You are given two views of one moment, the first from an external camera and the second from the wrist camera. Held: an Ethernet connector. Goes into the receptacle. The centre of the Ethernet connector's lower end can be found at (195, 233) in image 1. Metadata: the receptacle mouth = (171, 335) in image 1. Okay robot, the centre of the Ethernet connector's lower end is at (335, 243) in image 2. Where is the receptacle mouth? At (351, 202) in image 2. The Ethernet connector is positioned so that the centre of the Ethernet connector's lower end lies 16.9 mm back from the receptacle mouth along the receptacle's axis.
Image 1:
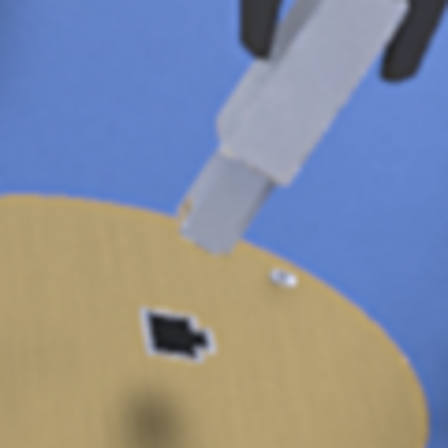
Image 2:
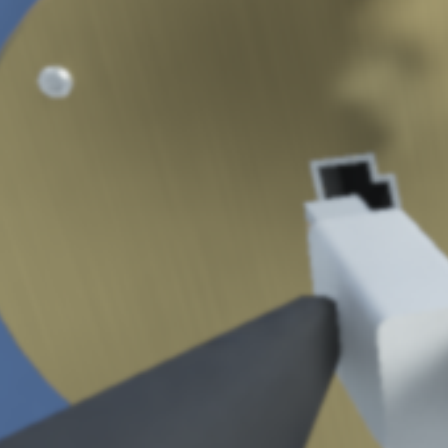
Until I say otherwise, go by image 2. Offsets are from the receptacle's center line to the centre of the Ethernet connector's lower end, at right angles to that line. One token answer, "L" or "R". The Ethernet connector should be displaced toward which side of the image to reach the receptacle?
R
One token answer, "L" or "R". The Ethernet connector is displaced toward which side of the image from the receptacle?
L
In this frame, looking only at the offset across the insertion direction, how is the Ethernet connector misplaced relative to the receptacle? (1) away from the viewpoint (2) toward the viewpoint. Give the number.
2
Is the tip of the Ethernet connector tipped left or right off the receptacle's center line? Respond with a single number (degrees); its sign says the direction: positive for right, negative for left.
-16
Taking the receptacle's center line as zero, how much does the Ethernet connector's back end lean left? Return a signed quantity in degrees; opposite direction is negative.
-16
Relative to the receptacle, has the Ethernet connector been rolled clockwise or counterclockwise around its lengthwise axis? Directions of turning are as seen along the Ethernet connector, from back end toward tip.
Clockwise
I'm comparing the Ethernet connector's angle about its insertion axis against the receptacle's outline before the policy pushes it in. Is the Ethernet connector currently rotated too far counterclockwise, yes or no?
No.
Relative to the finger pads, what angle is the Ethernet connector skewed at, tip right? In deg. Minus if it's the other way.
-20
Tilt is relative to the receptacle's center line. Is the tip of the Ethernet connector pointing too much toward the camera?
No
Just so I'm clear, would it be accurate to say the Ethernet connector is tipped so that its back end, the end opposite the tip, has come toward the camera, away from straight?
Yes
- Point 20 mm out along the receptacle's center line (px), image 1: (202, 224)
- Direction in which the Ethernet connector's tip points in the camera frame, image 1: [-0.47, 0.81, 0.36]
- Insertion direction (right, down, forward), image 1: [-0.13, 0.86, 0.49]
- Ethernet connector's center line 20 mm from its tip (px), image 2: (372, 294)
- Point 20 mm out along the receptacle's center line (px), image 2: (337, 273)
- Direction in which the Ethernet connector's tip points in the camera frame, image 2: [-0.36, -0.32, 0.87]
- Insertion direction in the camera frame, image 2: [-0.04, -0.50, 0.87]
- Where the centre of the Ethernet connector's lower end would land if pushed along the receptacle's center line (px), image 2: (347, 184)
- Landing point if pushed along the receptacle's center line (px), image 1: (169, 325)
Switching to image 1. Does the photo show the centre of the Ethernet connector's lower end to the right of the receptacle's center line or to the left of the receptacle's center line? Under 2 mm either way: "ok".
ok
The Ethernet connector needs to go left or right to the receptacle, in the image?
Right
